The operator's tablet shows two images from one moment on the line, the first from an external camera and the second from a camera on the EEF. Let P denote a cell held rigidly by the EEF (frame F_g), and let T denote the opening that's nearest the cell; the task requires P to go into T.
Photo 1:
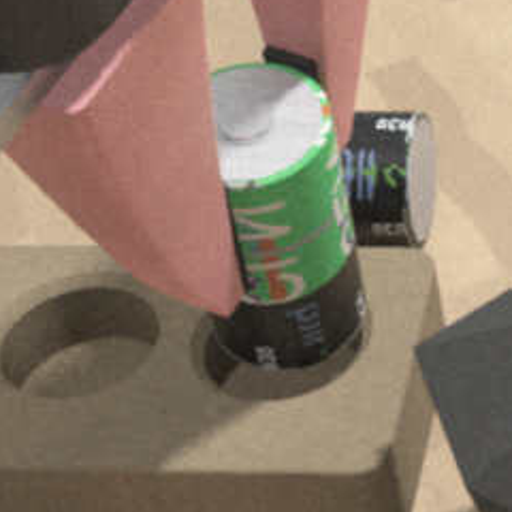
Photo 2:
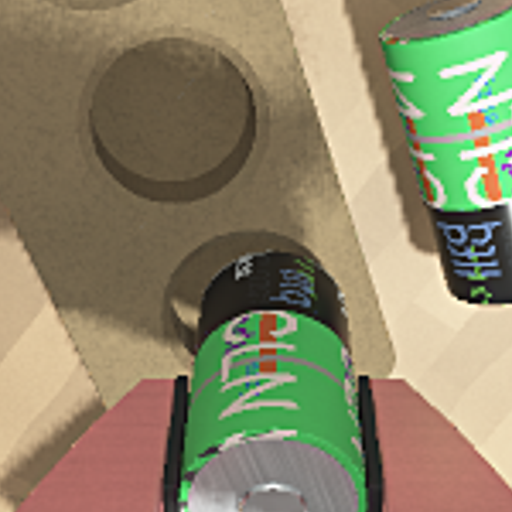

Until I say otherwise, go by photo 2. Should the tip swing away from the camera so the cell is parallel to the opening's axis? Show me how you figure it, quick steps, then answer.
Tip at (273, 315)
50 mm back along its center line: (273, 505)
If it were straight, that would be at (324, 469)
The difference has a component of 23.2 px away from the camera
At about 6.05 px/mm, that's 23.2 / 6.05 = 3.8 mm
Its back end leans asin(3.8 / 50) = 4° that way, so its tip points toward the camera
Final answer: yes
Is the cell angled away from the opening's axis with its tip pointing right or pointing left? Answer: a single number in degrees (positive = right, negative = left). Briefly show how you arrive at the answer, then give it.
Tip at (273, 315)
50 mm back along its center line: (273, 505)
If it were straight, that would be at (324, 469)
The difference has a component of 60.3 px left
At about 7.36 px/mm, that's 60.3 / 7.36 = 8.2 mm
Its back end leans asin(8.2 / 50) = 9° that way, so its tip points right
Final answer: 9
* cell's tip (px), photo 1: (290, 310)
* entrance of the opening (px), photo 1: (281, 335)
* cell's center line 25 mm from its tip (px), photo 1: (269, 220)
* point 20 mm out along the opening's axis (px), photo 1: (261, 249)
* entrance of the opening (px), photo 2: (248, 312)
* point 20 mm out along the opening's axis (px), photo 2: (263, 363)
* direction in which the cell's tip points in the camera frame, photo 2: [0.00, -0.57, 0.82]
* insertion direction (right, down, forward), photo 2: [-0.14, -0.46, 0.87]
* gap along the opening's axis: 2.3 mm
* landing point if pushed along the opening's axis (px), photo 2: (271, 310)
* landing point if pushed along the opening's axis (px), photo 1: (292, 319)
